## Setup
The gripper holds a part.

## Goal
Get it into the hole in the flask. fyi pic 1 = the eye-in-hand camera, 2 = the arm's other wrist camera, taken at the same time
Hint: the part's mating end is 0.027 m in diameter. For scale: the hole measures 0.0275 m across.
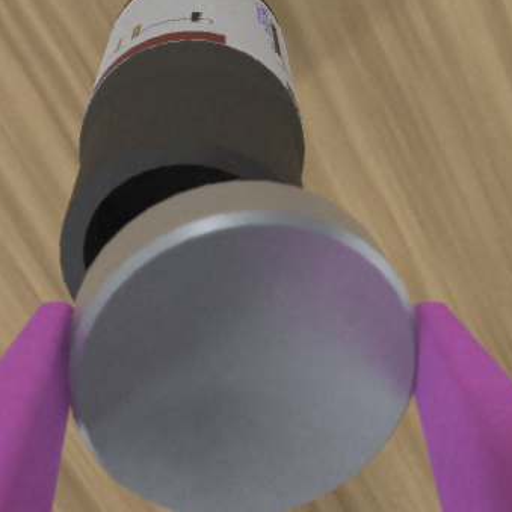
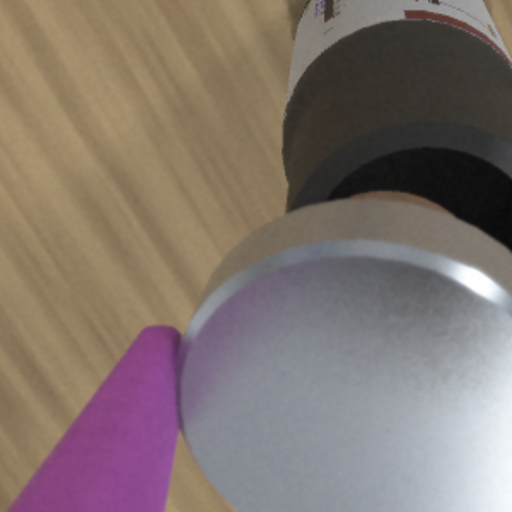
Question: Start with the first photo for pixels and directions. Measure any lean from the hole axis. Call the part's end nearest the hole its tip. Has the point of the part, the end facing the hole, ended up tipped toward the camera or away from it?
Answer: Away from it
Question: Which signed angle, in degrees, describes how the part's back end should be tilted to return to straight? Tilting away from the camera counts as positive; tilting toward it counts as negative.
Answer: +4°
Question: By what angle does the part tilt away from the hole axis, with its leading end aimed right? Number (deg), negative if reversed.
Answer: -7
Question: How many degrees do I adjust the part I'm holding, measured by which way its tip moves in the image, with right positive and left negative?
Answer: 7°
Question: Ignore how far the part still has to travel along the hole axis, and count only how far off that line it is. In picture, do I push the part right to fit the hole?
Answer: No
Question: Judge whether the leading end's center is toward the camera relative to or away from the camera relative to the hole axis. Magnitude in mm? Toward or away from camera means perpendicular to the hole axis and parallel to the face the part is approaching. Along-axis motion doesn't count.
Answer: Toward, 0.9 mm
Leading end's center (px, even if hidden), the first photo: (219, 262)
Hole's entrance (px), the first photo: (186, 256)
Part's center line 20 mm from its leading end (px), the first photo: (243, 353)
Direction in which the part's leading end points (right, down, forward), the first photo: [-0.13, -0.29, 0.95]
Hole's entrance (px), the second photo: (426, 255)
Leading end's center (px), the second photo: (389, 273)
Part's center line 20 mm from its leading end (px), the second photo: (372, 389)
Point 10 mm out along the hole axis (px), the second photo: (433, 301)
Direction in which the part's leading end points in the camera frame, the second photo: [0.13, -0.36, 0.92]
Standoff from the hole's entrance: 2.8 mm
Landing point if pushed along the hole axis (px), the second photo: (388, 261)
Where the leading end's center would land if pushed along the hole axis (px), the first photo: (219, 251)
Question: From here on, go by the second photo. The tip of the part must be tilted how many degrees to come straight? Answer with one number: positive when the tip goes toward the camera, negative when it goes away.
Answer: -2°
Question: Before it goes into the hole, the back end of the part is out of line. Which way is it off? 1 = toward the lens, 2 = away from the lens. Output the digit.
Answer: 2
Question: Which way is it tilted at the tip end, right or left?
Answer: right
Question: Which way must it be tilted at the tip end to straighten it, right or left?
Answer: left
